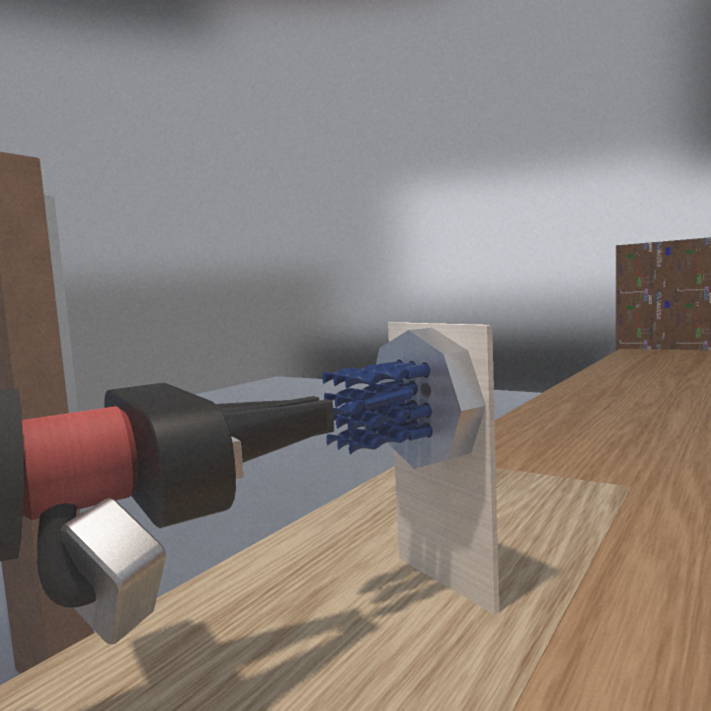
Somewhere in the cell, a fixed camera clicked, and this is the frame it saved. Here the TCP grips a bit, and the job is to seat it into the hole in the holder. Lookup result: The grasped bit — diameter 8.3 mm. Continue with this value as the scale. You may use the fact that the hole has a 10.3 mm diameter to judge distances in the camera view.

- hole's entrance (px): (425, 390)
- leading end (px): (409, 391)
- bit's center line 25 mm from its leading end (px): (378, 400)
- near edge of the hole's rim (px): (430, 389)
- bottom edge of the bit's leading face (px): (410, 396)
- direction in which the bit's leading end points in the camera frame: [0.83, -0.18, 0.52]
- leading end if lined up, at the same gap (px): (408, 393)
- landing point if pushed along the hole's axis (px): (426, 388)
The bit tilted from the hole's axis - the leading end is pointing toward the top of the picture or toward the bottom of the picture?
up
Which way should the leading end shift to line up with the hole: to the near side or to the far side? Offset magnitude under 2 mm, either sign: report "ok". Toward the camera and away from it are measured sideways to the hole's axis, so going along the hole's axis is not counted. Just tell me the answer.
ok
